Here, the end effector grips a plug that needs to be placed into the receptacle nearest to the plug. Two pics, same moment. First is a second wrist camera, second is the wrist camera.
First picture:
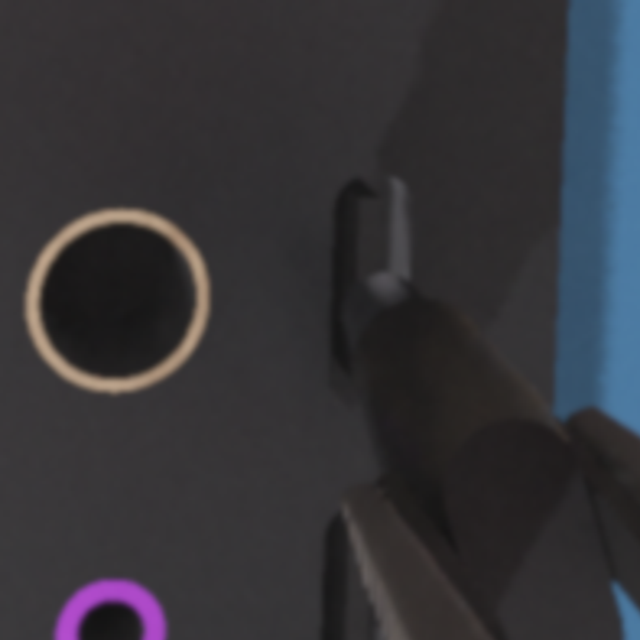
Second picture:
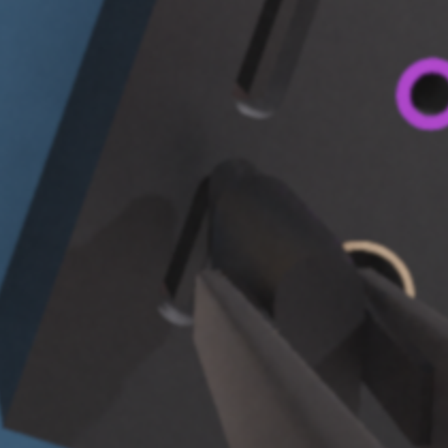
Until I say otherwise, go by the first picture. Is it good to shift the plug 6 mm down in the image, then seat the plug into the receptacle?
No. That move goes the wrong way. Roll the plug 18 degrees clockwise, as seen from its rear end. Shift the plug 6 mm up in the image. Then slide it straight in.
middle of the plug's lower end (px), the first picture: x=404, y=391
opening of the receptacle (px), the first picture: x=370, y=293
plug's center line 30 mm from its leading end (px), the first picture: x=524, y=550
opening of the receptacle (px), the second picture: x=202, y=248
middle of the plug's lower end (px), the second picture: x=231, y=238
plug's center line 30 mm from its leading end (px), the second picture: x=310, y=344
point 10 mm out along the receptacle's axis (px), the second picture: x=220, y=277
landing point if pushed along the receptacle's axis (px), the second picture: x=213, y=212
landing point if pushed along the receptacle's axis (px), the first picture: x=370, y=350
